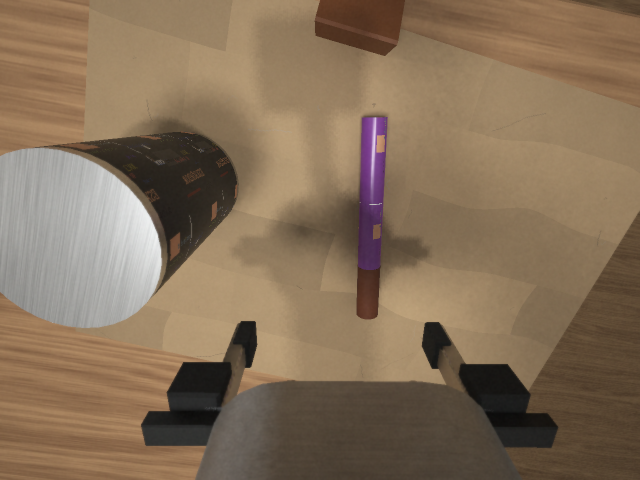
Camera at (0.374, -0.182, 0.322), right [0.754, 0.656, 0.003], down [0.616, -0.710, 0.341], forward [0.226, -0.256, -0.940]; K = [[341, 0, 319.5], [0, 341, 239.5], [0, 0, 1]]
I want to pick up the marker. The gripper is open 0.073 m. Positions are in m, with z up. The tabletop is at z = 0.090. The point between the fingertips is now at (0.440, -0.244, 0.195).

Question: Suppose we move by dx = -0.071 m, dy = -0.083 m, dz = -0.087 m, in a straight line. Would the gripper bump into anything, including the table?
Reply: Yes

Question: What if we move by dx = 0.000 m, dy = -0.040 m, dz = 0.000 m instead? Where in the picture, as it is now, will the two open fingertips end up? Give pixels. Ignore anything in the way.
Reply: (205, 388) and (360, 389)

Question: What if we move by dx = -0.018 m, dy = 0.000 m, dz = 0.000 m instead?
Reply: (222, 309) and (393, 310)

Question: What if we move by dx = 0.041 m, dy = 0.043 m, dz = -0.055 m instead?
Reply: (373, 268) and (497, 269)
